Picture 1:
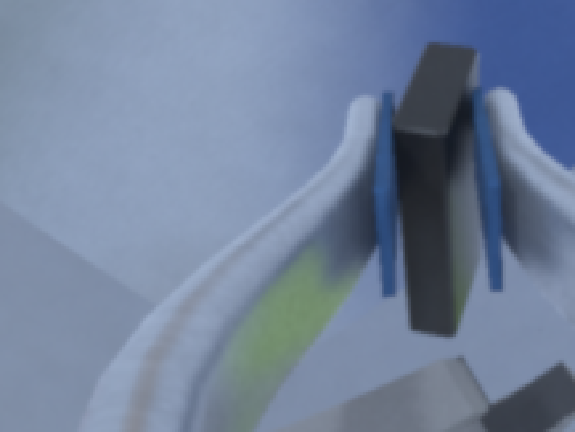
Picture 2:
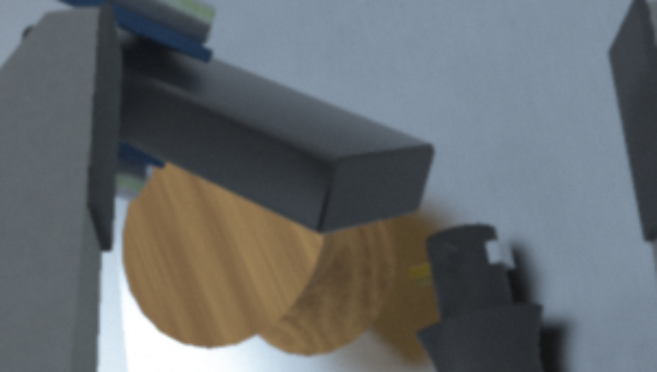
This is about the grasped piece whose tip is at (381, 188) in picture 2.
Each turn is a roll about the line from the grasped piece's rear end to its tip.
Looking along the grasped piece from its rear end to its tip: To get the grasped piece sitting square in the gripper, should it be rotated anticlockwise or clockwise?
anticlockwise
